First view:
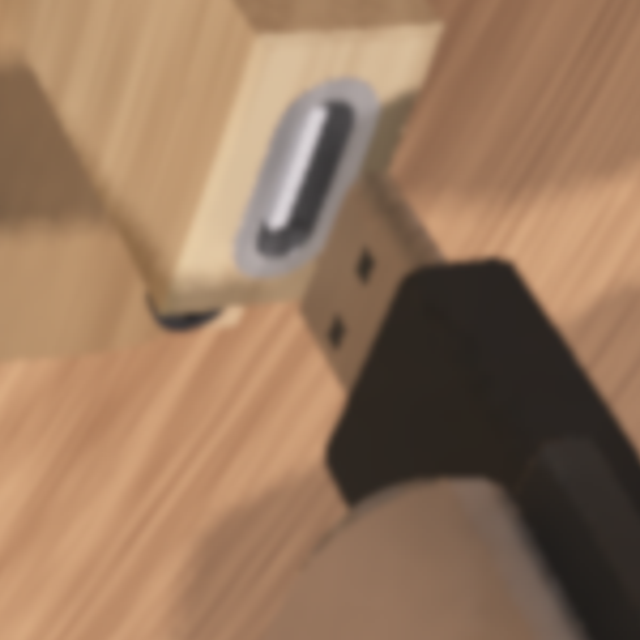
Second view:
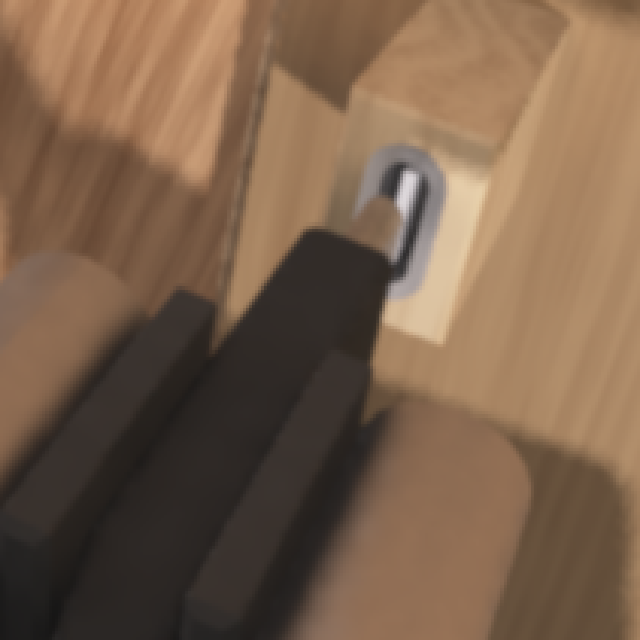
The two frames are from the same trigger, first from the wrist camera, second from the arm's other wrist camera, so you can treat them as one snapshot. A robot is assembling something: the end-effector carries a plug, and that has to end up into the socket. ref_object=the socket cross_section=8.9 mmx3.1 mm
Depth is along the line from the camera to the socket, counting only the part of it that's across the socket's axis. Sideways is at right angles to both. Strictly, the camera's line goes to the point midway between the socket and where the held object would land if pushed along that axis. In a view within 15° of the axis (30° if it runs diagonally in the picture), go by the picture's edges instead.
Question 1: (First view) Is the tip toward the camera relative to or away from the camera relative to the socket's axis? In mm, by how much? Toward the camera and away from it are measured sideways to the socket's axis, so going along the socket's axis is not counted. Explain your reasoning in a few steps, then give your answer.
The first view: tip at [343, 244], socket at [305, 180]
The second view: tip at [374, 254], socket at [395, 224]
Let g be the gap along the axis, d the offset away from the first view's camera, and s the offset to the right in the first view
s ≈ 0.0 mm
In the first view it looks 3.2 mm out along the axis: 0.76 g + 0.64 d = 3.2
In the second view it looks 2.2 mm out along the axis: 0.56 g - 0.45 d + 0.7 s = 2.2
Solving: g = 4.1 mm, d = 0.2 mm
Final answer: away, 0.2 mm
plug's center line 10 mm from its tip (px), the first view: [444, 411]
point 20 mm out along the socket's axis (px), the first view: [508, 520]
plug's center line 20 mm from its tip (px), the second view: [248, 457]
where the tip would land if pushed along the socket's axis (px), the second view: [395, 222]
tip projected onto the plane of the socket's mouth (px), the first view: [305, 182]

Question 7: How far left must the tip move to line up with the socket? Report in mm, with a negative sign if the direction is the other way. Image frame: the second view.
-0.1
